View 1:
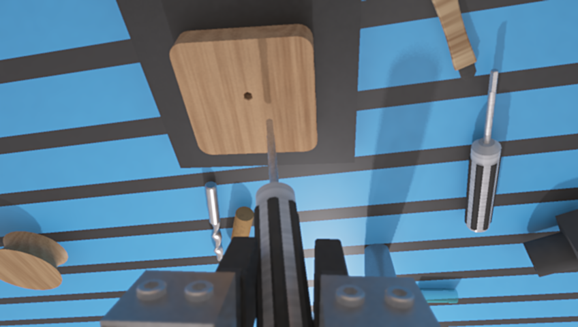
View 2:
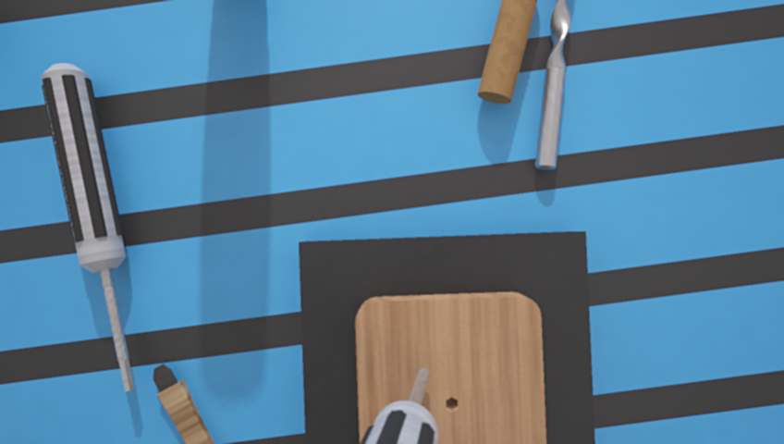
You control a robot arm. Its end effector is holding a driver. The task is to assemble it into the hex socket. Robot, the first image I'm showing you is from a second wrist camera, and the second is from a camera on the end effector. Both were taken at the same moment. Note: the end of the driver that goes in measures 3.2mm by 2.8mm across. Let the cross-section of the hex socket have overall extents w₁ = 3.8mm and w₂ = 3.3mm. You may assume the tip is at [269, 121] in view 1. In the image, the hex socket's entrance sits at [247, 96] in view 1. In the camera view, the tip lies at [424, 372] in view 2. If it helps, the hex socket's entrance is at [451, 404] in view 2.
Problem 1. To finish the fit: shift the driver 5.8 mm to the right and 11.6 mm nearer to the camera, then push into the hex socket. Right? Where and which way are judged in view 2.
No. That move goes the wrong way. Tilt the driver's rear end 7° to the right, pivoting on its tip. Turn it 3° anticlockwise, as seen from its rear end. Shift the driver 5.8 mm to the right and 11.6 mm further from the camera. Then slide it straight in.
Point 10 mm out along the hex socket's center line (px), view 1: [244, 110]
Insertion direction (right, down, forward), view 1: [0.04, -0.68, 0.74]
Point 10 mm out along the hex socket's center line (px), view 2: [455, 417]
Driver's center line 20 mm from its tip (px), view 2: [416, 396]
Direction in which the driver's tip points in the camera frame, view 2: [0.14, 0.01, 0.99]
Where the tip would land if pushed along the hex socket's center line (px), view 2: [423, 369]
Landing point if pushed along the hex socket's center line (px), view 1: [270, 116]
